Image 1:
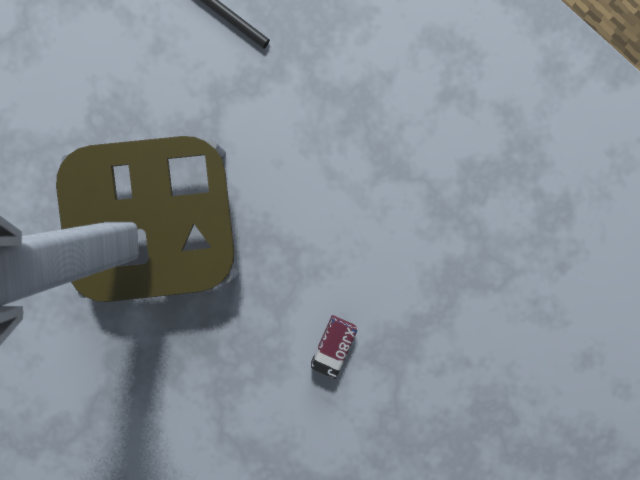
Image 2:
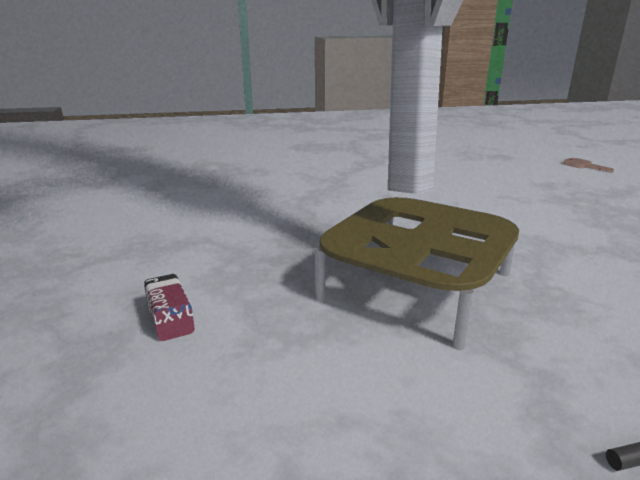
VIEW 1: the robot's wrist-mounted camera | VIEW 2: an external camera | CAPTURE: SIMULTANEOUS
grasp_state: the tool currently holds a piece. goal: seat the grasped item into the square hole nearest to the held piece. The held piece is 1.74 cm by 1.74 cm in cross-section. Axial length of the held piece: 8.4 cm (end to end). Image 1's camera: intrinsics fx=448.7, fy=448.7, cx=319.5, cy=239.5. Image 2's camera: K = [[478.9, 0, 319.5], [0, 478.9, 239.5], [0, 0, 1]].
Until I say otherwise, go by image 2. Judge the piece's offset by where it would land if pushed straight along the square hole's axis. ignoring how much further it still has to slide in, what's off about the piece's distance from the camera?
it's too close
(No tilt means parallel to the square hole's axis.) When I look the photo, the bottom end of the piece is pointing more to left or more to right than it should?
right
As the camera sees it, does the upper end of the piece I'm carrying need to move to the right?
Yes
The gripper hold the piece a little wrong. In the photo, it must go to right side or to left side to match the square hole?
Left side
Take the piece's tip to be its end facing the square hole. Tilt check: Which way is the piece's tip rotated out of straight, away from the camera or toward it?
The tip is rotated 9° toward the camera.
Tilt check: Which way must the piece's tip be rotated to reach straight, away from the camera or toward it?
The tip must be rotated 9° away from the camera.
